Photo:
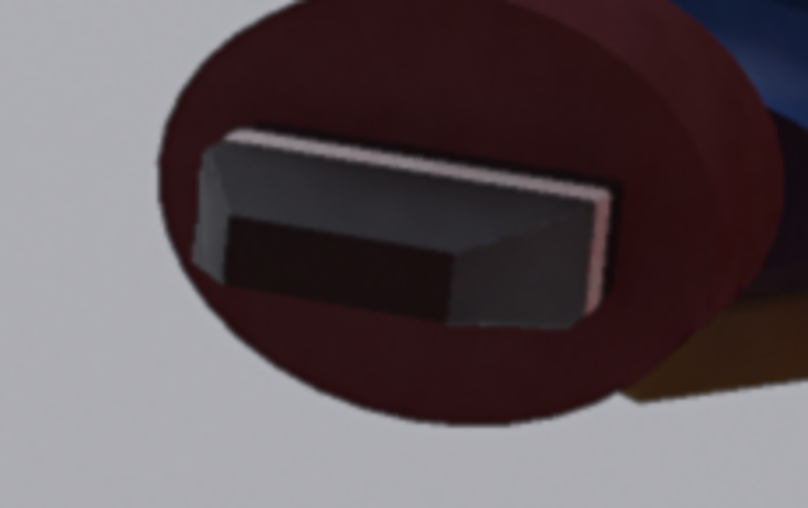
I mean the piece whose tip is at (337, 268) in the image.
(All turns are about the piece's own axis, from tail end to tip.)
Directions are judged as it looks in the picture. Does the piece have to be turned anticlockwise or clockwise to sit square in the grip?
Anticlockwise
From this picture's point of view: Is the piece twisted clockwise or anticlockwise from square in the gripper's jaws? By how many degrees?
Clockwise, 13°
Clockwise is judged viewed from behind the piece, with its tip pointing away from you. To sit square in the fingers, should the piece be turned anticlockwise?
No
